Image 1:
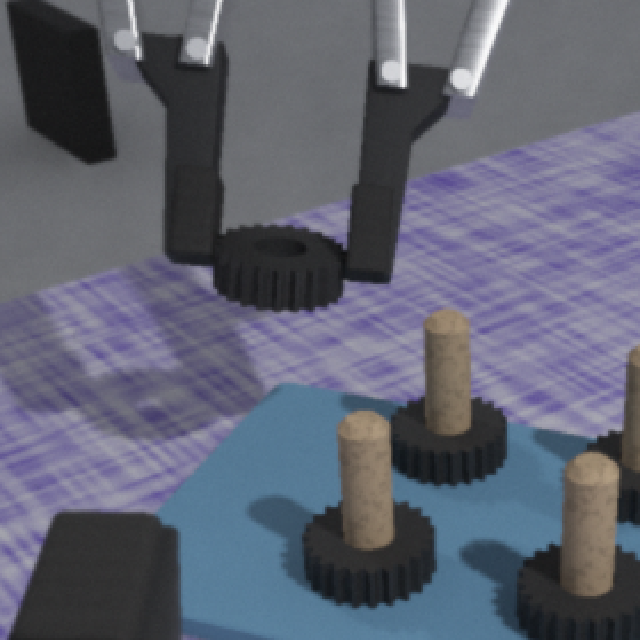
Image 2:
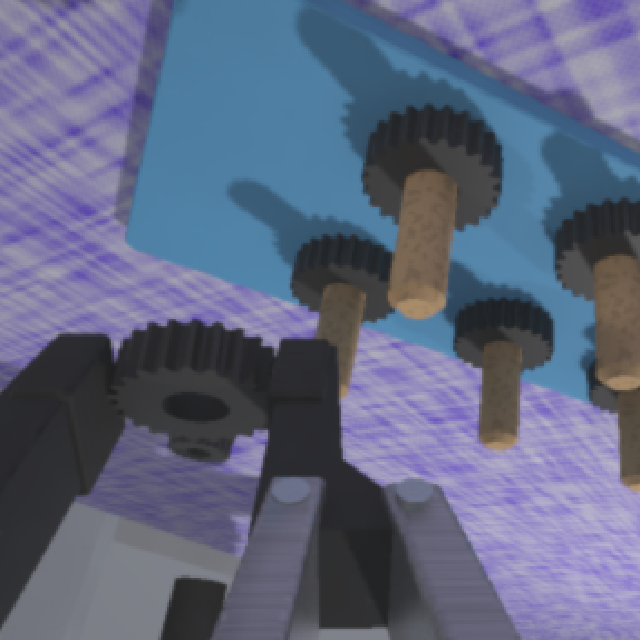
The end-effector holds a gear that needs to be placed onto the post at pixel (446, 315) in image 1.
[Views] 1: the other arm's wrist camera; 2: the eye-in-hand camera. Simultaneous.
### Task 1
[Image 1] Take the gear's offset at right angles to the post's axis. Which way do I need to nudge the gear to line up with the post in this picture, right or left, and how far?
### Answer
Right, 37.7 mm
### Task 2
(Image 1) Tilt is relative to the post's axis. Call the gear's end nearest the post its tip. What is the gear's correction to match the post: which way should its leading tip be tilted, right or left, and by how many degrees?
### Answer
Right, 8 degrees
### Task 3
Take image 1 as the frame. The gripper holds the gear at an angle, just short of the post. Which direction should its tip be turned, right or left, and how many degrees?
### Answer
Right, 8 degrees
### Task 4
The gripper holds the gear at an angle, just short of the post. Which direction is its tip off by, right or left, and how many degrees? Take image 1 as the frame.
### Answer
Left, 8 degrees
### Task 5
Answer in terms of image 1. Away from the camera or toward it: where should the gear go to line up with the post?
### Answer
Away from it
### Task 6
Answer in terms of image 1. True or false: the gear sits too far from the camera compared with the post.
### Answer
False
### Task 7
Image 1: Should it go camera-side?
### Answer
No.
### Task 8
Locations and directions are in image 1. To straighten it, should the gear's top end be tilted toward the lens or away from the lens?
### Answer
Toward the lens, 3 degrees.
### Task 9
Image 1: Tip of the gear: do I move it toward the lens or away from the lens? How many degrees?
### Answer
Away from the lens, 3°
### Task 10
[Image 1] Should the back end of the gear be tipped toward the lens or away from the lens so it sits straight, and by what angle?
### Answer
Toward the lens, 3°
